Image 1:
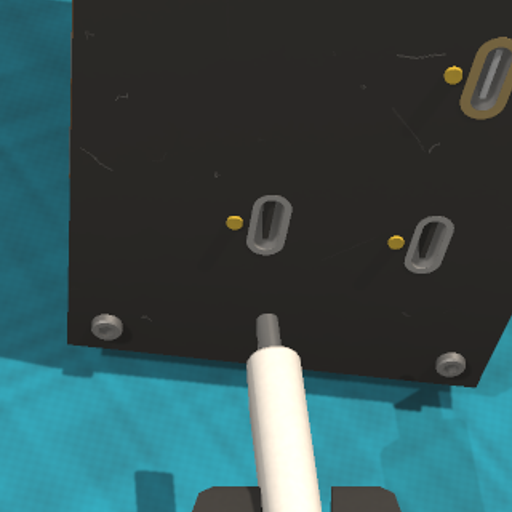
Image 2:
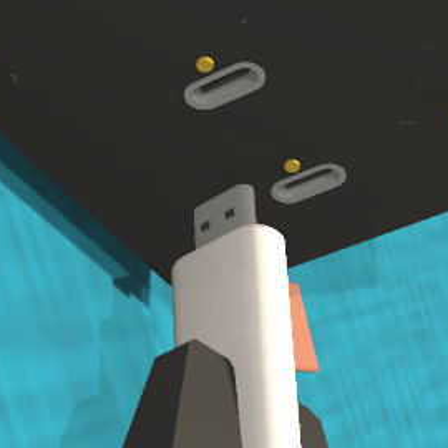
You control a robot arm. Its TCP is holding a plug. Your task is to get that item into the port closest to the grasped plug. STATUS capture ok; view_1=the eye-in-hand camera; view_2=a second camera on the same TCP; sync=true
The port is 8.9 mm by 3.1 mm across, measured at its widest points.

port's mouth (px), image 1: (268, 225)
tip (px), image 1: (267, 333)
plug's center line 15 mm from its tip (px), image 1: (281, 439)
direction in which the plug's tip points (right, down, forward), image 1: [-0.12, -0.88, 0.45]
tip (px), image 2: (223, 199)
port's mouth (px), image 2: (224, 86)
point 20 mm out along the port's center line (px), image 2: (223, 218)
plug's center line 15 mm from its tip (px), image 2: (230, 315)
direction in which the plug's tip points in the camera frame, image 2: [-0.06, -0.92, 0.38]
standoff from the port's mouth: 17.2 mm
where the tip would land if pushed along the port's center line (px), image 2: (224, 86)
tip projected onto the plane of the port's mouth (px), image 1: (269, 225)
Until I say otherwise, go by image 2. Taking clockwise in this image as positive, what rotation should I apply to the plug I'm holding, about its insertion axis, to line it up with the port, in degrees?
+10°
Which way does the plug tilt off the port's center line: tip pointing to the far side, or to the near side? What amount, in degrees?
near side, 6 degrees
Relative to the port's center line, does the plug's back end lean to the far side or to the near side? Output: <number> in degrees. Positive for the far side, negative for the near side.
6
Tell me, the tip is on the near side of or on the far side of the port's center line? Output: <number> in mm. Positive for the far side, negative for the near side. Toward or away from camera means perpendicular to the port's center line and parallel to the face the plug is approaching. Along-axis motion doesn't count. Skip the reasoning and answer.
0.0
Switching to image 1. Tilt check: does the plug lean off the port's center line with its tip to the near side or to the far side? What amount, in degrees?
near side, 1 degree
